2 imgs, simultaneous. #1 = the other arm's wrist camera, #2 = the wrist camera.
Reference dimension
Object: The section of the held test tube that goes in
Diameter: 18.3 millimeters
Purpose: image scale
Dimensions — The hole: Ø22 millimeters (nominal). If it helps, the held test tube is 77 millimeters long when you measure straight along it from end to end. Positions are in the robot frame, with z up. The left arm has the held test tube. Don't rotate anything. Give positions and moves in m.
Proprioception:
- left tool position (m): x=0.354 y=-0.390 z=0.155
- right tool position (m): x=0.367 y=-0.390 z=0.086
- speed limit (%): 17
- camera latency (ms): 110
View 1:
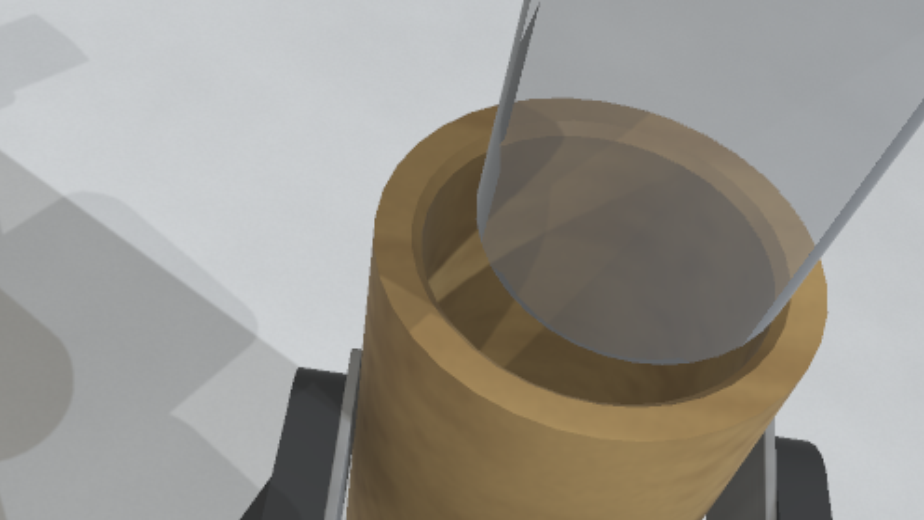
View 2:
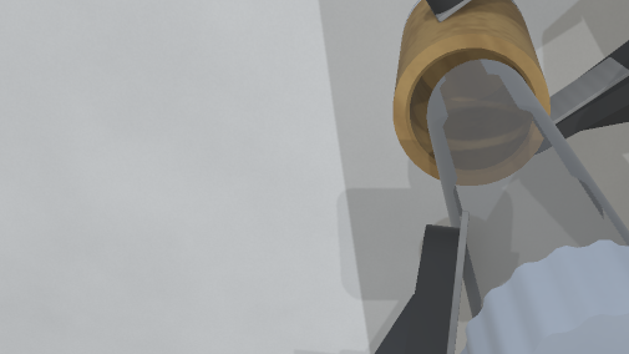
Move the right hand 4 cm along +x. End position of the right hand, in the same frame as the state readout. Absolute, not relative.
x=0.407 y=-0.390 z=0.086
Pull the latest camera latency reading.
110 ms
